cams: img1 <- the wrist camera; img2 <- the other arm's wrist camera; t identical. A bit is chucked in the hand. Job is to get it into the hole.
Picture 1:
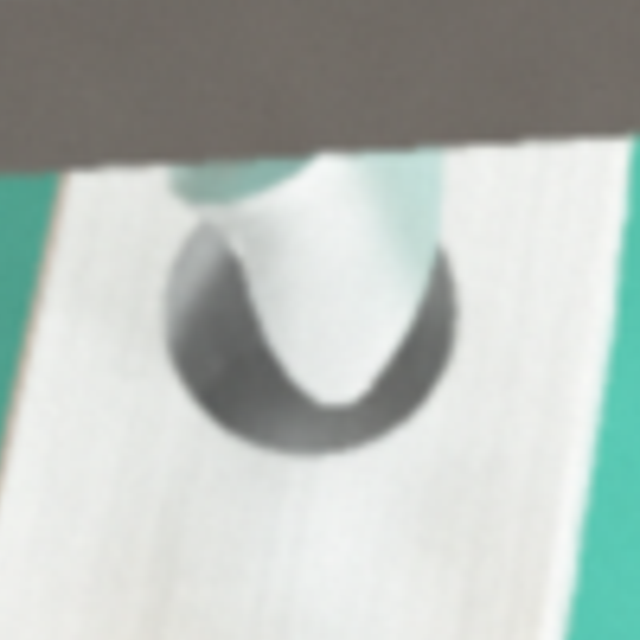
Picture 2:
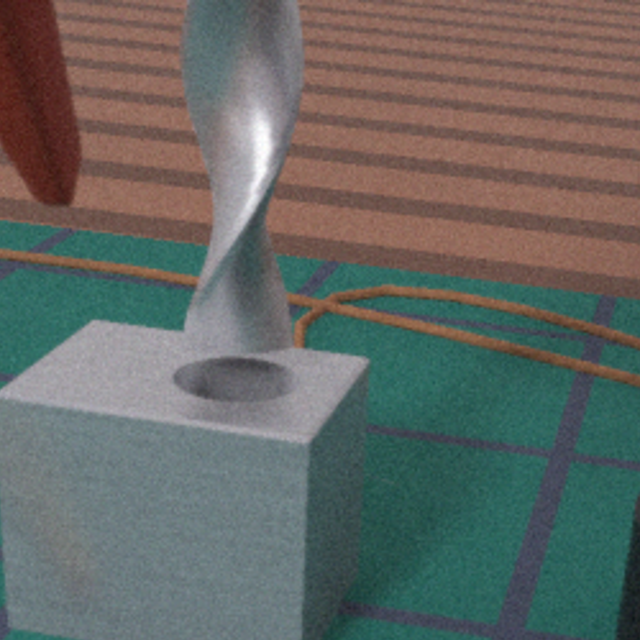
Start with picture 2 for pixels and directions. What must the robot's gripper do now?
It's lined up and straight, so guide it straight in.
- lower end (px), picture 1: (309, 279)
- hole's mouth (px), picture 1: (310, 311)
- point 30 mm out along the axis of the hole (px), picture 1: (298, 68)
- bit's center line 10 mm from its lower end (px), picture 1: (305, 202)
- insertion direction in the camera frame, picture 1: [0.00, 0.54, 0.84]
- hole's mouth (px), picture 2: (236, 379)
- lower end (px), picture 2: (238, 345)
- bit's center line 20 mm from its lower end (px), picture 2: (240, 166)
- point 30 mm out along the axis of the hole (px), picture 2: (239, 108)
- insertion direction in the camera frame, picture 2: [-0.07, 0.87, 0.48]
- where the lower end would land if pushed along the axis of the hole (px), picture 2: (237, 379)
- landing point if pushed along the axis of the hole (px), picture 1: (310, 309)

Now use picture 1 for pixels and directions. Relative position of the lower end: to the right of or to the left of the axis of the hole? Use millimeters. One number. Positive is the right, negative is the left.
0.0
